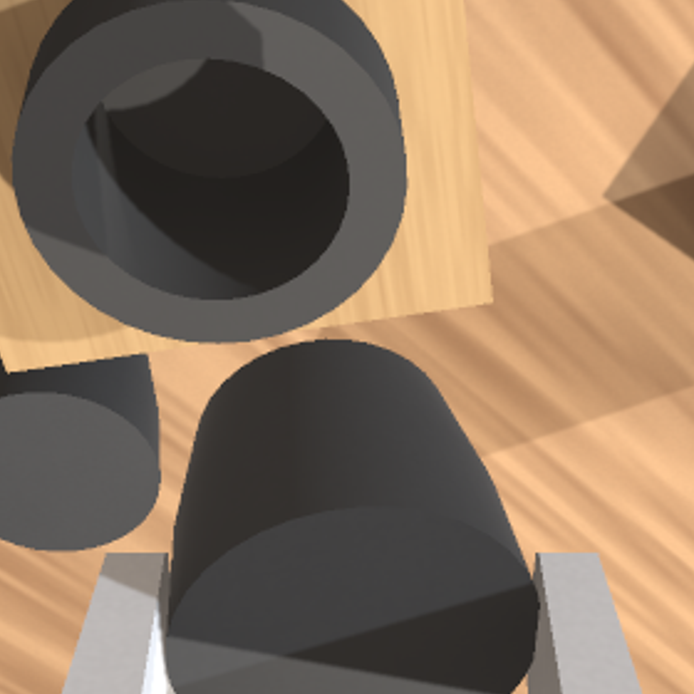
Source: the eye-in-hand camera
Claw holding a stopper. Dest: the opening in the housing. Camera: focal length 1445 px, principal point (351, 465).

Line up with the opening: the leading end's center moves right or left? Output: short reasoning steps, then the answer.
Leading end at (323, 444), opening at (211, 187)
Gap along the axis ≈ 30.7 mm
Pushed straight in, it lands at (315, 262)
Its miss has a component of 103.7 px right
Scale that way ≈ 9.15 px/mm
Offset = 103.7 / 9.15 = 11.3 mm
=> left

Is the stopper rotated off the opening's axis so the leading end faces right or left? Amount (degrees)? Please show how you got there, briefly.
Leading end at (323, 444)
20 mm back along its center line: (346, 591)
If it were straight, that would be at (330, 597)
The difference has a component of 16.0 px right
At about 11.63 px/mm, that's 16.0 / 11.63 = 1.4 mm
Its rear end leans asin(1.4 / 20) = 4° that way, so its leading end points left
=> left, 4°

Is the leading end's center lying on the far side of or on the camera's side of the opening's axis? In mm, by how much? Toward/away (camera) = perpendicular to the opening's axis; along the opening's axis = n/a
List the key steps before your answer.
Leading end at (323, 444), opening at (211, 187)
Gap along the axis ≈ 30.7 mm
Pushed straight in, it lands at (315, 262)
Its miss has a component of 74.4 px away from the camera
Scale that way ≈ 7.78 px/mm
Offset = 74.4 / 7.78 = 9.6 mm
=> far side, 9.6 mm

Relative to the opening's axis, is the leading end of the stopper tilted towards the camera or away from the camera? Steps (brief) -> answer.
If it were straight, the stopper would be seen about 41° from end-on
It's seen about 40° from end-on
Its rear end leans 41 - 40 = 1° towards the camera, so its leading end points away from the camera
=> away
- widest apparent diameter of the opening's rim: 278 px
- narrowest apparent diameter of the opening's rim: 239 px
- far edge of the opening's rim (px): (214, 300)
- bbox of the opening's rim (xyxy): [72, 58, 349, 300]
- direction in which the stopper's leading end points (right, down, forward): [-0.11, -0.64, 0.76]
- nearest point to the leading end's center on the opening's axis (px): (202, 365)
